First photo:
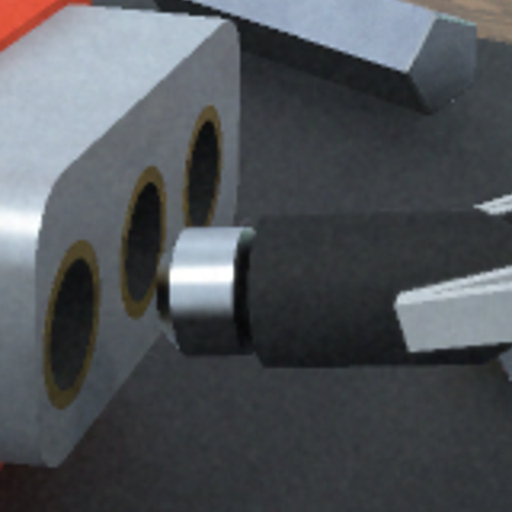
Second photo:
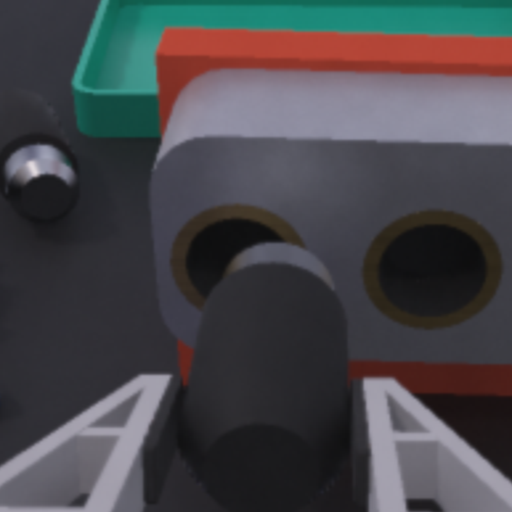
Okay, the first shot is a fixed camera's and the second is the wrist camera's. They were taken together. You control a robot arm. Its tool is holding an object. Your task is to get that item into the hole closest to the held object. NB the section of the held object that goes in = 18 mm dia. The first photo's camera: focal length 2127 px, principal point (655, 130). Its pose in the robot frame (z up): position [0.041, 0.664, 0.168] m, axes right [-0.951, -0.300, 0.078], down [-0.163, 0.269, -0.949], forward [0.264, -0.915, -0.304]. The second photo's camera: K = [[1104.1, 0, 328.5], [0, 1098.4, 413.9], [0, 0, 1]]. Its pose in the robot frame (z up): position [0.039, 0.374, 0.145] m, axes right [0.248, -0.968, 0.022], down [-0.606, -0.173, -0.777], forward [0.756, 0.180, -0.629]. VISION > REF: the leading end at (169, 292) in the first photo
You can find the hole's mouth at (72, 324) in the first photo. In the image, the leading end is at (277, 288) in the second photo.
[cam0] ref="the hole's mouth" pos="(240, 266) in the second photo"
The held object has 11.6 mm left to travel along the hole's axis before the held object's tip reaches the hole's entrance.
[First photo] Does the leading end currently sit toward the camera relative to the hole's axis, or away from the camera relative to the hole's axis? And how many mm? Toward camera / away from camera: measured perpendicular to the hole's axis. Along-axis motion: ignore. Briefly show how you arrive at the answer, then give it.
The first photo: leading end at (169, 292), hole at (72, 324)
The second photo: leading end at (277, 288), hole at (240, 266)
Let g be the gap along the axis, d the offset away from the first photo's camera, and s the offset downward in the first photo
s ≈ -5.7 mm
In the first photo it looks 12.6 mm out along the axis: 0.95 g + 0.3 d = 12.6
In the second photo it looks 6.4 mm across the axis (right is positive): 0.97 d - 0.25 s = 6.4
Solving: g = 11.6 mm, d = 5.1 mm
Final answer: 5.1 mm away

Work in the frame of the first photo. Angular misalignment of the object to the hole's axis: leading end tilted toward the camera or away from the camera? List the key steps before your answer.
If it were straight, the object would be seen about 75° from end-on
It's seen about 73° from end-on
Its rear end leans 75 - 73 = 2° toward the camera, so its leading end points away from the camera
Final answer: Away
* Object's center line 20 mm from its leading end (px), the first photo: (310, 289)
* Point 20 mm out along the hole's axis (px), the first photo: (215, 338)
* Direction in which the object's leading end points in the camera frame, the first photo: [-1.00, 0.02, 0.07]
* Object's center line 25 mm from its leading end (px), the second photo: (270, 365)
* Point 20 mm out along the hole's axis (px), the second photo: (229, 333)
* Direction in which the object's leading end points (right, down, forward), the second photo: [0.00, -0.53, 0.85]
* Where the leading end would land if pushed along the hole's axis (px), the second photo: (281, 251)
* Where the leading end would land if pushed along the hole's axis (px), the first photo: (89, 284)

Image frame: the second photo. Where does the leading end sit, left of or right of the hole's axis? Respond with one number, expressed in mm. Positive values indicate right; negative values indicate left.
6.5

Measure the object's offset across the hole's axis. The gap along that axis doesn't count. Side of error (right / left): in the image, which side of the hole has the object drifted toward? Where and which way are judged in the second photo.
Right
